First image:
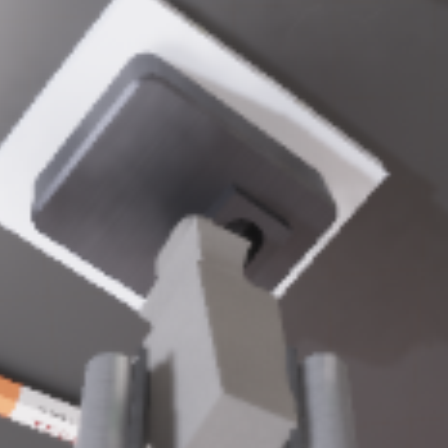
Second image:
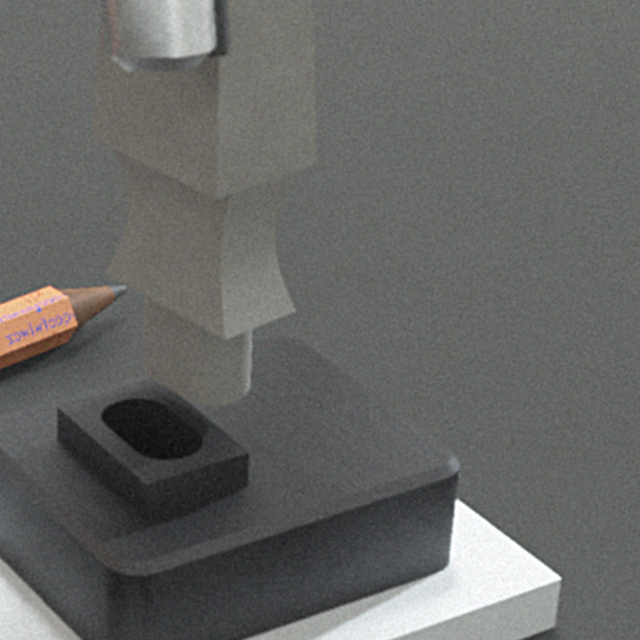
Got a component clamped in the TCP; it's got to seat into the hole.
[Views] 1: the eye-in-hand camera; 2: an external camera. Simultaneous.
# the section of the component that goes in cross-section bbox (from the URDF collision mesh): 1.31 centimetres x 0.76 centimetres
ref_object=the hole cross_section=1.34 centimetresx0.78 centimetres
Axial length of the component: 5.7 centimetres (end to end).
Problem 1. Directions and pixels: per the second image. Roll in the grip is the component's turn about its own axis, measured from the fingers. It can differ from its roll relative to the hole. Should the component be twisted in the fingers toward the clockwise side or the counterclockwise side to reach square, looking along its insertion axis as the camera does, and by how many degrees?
the counterclockwise side, 30 degrees
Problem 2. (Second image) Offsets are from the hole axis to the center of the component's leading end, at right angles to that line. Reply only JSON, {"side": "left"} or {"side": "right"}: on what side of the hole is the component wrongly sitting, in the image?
{"side": "right"}
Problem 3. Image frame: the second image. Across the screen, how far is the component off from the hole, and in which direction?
4.6 mm to the right
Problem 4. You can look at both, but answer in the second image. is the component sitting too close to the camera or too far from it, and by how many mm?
too far from the camera, 6.3 mm
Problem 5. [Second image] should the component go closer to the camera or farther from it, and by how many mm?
closer to the camera, 6.3 mm
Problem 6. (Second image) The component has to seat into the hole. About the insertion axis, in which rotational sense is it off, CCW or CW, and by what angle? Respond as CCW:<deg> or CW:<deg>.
CCW:9
